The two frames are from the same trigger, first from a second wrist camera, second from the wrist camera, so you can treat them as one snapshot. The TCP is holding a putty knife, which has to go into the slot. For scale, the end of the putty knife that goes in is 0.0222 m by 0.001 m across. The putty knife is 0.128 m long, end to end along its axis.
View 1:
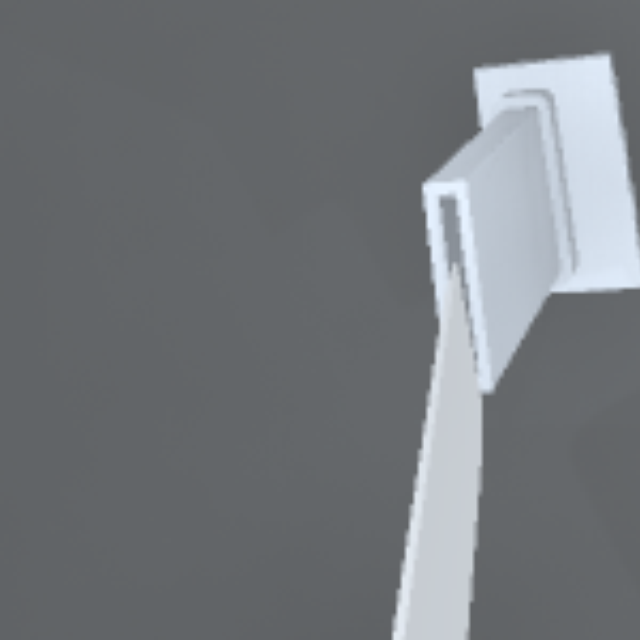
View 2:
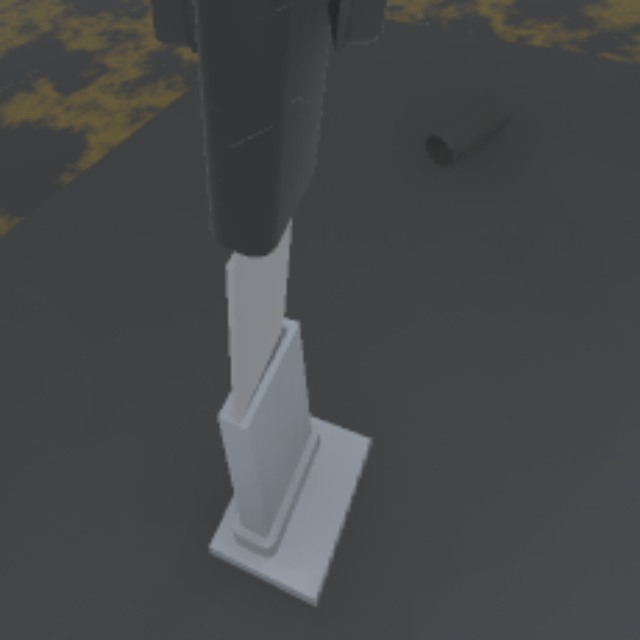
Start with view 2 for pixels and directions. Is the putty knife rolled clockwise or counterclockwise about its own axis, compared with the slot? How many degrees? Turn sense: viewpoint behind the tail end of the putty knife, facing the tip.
0°
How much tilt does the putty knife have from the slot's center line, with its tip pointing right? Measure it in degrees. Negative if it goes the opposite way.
-4
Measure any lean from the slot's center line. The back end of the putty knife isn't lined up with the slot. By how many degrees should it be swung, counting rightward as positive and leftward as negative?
-4°
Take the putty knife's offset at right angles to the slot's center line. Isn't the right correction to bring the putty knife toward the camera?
No
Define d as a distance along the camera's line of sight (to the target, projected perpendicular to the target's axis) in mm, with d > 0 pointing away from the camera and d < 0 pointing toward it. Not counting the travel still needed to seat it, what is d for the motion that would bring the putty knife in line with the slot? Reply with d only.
5.3
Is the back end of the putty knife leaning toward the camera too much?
Yes
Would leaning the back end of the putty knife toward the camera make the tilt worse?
Yes
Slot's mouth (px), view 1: [456, 285]
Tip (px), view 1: [468, 333]
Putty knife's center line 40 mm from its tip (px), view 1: [439, 592]
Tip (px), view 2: [259, 377]
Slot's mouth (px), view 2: [261, 367]
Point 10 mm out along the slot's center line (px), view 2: [256, 335]
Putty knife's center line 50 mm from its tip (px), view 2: [262, 257]
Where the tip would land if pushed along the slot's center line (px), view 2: [261, 389]
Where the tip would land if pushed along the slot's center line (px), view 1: [476, 320]
